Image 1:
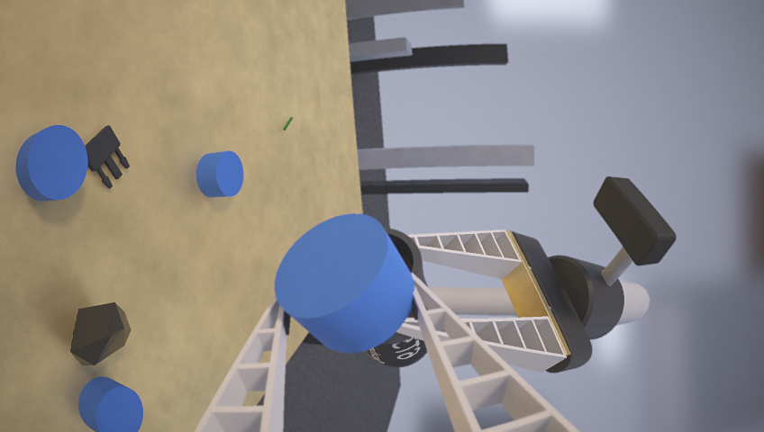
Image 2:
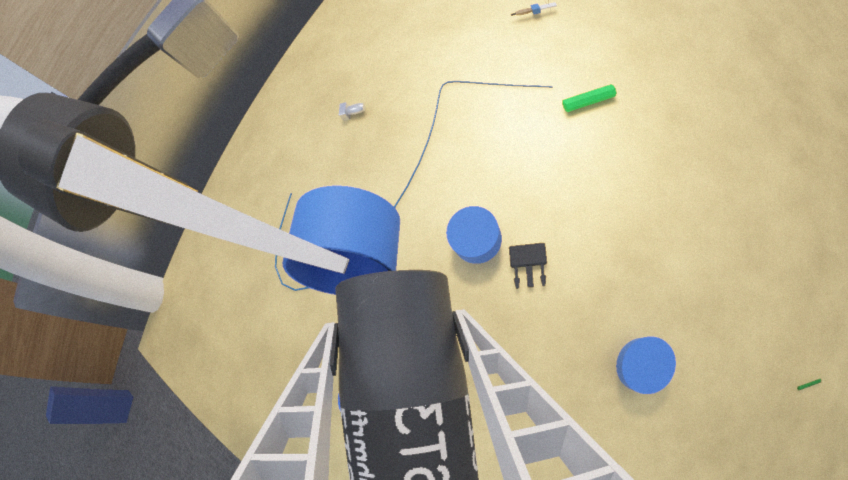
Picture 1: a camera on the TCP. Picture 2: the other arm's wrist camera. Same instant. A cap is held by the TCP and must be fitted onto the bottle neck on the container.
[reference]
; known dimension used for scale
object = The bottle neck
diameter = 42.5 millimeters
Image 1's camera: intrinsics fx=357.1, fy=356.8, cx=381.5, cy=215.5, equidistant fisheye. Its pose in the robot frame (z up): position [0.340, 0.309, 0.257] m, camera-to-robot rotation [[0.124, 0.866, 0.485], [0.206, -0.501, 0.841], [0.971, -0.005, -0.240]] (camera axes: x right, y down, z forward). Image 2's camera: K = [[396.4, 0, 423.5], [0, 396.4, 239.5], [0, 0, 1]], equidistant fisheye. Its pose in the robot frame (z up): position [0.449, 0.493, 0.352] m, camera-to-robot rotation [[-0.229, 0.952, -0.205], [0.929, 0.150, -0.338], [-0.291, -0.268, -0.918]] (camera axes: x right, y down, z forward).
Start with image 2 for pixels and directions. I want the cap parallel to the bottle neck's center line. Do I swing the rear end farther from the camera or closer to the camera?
Closer
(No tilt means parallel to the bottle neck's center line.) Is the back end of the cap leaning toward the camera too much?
No
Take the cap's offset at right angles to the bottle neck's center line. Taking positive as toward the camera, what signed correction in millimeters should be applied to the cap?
+10 mm
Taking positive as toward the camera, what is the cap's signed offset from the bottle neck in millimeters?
-10 mm
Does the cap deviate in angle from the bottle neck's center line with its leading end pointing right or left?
Left
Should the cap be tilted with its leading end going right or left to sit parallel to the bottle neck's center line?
Right
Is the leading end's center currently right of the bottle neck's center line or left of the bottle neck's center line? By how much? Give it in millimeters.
20 mm left
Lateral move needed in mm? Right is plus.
20 mm
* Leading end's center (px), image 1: (361, 301)
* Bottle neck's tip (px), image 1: (375, 263)
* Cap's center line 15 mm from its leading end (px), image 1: (343, 280)
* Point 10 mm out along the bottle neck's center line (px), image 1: (371, 250)
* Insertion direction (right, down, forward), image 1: [0.15, 0.64, 0.75]
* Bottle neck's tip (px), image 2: (391, 282)
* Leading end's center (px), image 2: (338, 275)
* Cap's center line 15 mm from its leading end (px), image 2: (343, 242)
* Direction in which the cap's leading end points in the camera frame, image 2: [-0.04, 0.87, -0.50]
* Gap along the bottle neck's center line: 7 mm
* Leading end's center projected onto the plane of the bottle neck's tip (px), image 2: (339, 291)
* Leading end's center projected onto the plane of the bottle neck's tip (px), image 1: (364, 308)
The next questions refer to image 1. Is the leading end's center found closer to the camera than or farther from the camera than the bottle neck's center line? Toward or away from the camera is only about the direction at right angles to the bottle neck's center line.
Closer
